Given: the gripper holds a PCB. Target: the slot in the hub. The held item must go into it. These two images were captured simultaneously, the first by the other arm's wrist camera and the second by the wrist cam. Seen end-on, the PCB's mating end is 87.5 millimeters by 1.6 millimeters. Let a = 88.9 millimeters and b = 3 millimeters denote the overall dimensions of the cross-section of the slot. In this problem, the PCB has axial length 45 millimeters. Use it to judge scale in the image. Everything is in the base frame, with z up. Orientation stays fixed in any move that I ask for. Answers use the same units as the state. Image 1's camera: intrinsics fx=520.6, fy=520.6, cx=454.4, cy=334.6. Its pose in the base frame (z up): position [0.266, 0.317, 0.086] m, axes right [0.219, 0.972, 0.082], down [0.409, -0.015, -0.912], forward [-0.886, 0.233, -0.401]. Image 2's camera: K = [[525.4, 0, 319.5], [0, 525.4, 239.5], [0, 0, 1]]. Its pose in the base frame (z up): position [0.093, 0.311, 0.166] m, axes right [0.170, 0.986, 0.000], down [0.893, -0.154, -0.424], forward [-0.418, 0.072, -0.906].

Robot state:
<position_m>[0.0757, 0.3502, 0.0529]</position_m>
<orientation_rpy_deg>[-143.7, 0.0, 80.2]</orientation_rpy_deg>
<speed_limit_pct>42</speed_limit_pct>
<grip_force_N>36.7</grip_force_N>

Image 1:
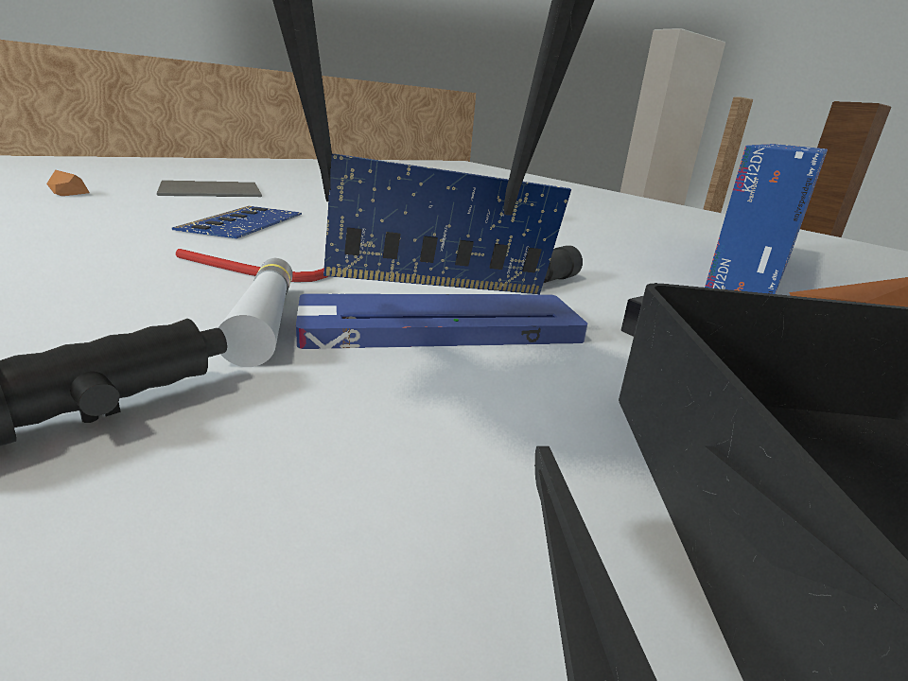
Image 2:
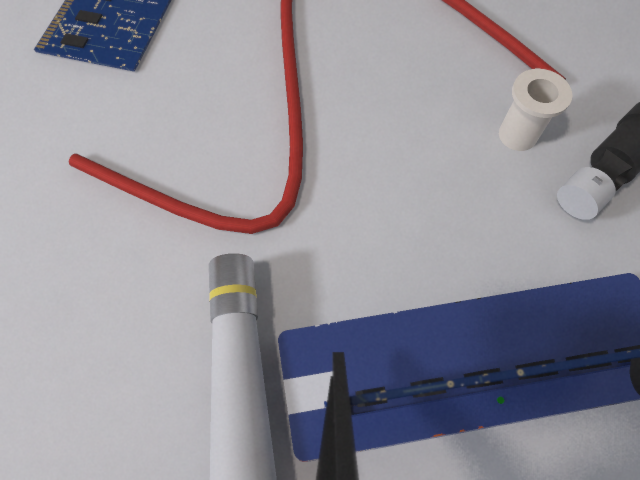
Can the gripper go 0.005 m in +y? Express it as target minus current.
[0.0000, 0.0050, 0.0000]
